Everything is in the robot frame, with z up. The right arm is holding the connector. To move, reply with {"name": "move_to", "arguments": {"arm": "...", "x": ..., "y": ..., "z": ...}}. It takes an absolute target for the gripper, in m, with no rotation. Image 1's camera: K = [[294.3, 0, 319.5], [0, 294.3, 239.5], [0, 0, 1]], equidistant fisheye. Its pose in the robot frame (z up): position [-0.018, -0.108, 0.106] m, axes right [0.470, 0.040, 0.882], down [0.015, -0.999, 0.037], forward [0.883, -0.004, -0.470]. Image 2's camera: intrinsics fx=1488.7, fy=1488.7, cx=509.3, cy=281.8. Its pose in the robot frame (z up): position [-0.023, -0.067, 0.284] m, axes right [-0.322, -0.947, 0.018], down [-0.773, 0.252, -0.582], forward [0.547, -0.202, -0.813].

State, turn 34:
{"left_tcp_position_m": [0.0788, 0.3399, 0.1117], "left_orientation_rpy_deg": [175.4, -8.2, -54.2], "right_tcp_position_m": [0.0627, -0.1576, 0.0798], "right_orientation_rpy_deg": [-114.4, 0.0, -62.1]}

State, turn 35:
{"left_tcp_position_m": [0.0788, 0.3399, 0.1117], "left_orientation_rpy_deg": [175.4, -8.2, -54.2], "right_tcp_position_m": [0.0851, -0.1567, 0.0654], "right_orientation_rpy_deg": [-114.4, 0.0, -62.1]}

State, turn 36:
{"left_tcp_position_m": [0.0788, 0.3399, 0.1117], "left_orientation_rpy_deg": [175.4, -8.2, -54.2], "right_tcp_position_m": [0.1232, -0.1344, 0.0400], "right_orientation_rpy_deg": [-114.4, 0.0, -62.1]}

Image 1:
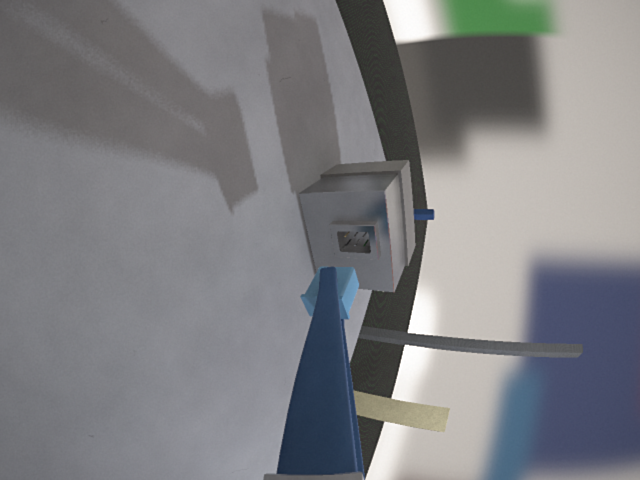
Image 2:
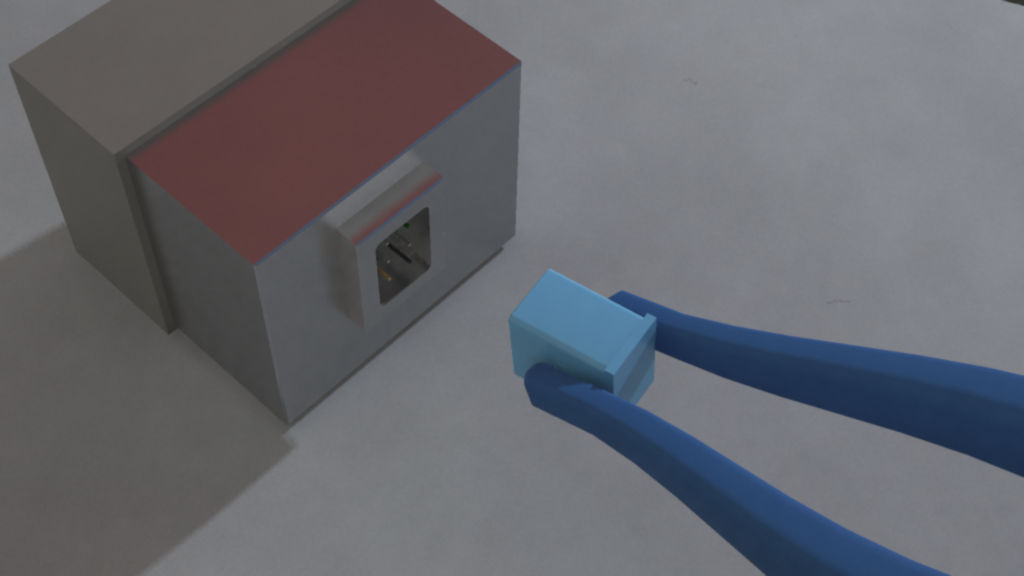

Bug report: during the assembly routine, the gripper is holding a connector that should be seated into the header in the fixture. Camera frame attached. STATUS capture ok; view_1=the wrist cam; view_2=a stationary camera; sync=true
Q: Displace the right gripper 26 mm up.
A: {"name": "move_to", "arguments": {"arm": "right", "x": 0.1232, "y": -0.1344, "z": 0.0660}}
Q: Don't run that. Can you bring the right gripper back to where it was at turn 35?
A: {"name": "move_to", "arguments": {"arm": "right", "x": 0.0851, "y": -0.1567, "z": 0.0654}}
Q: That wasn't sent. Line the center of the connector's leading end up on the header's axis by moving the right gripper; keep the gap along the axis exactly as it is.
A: {"name": "move_to", "arguments": {"arm": "right", "x": 0.1207, "y": -0.1296, "z": 0.0382}}
